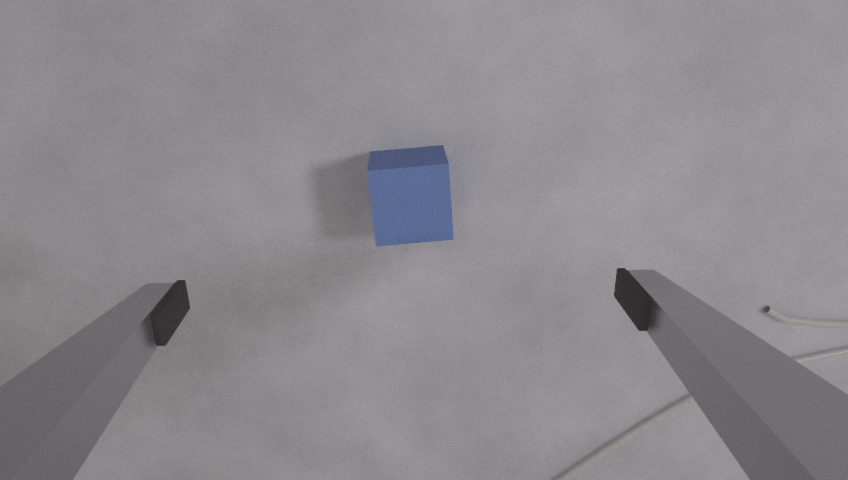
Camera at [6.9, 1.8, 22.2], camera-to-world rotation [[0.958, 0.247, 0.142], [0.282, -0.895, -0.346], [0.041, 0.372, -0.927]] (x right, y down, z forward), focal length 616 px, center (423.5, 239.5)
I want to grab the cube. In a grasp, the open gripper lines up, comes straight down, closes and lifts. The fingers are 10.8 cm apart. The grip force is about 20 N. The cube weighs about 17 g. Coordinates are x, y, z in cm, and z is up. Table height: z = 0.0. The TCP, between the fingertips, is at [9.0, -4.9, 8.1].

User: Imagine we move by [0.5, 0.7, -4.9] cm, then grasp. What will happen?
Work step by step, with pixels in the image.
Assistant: Open fingertips: [253, 210] and [586, 202]
Their height above the table: 3.2 cm
Way in: clear.
Between the pads: nothing. They close 0.6 cm short of it.
Answer: The fingers miss it, and close on air.
